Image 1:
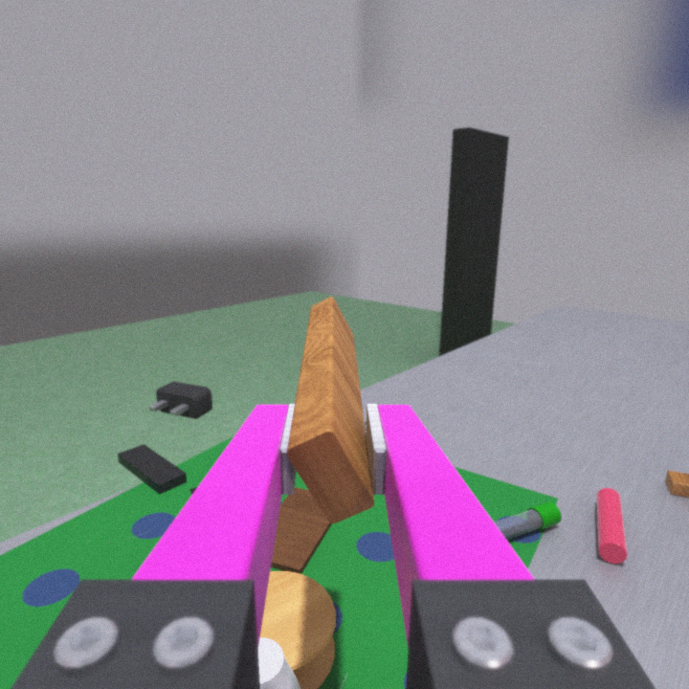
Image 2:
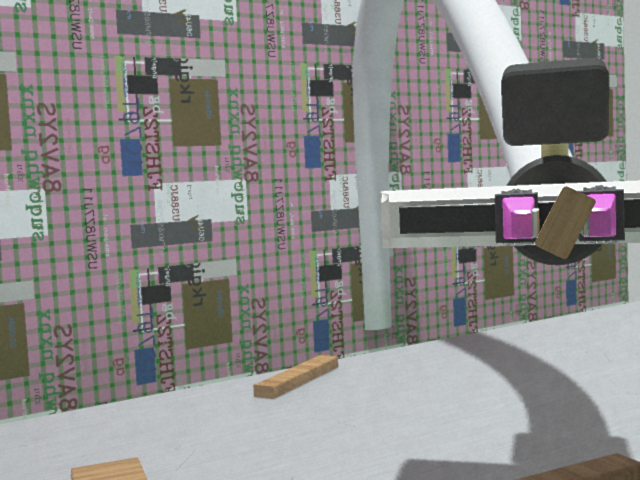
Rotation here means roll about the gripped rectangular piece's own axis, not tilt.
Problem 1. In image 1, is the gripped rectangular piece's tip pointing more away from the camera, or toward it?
Away
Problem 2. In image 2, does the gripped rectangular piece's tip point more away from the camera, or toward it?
Toward
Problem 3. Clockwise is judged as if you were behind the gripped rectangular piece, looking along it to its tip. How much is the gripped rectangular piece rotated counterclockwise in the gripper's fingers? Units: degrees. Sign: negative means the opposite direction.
28
